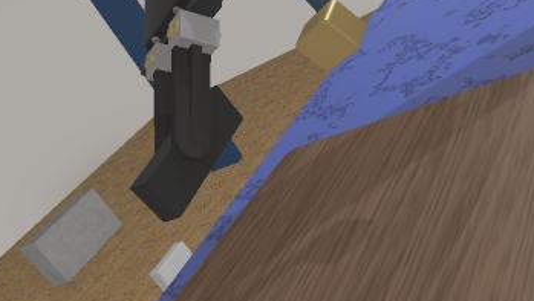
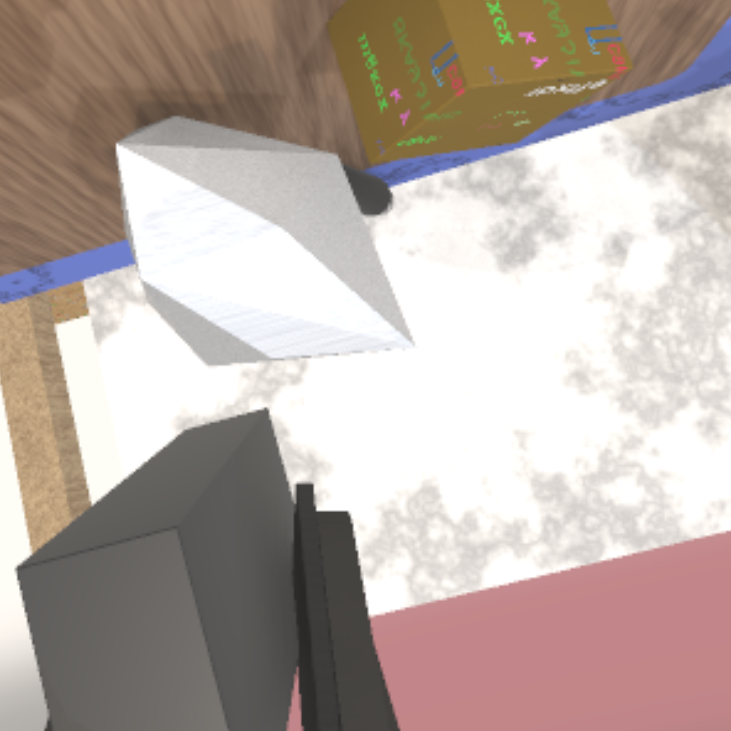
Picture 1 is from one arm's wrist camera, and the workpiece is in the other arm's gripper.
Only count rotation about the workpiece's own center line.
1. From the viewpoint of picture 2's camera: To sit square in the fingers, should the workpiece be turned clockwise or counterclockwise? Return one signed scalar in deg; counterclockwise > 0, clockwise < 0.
-16
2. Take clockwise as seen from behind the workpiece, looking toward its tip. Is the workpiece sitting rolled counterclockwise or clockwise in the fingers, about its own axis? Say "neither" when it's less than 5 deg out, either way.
Counterclockwise
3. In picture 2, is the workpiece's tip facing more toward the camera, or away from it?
Away
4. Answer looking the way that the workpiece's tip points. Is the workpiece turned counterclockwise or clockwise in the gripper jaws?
Counterclockwise
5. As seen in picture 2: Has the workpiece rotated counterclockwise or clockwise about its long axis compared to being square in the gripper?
Counterclockwise
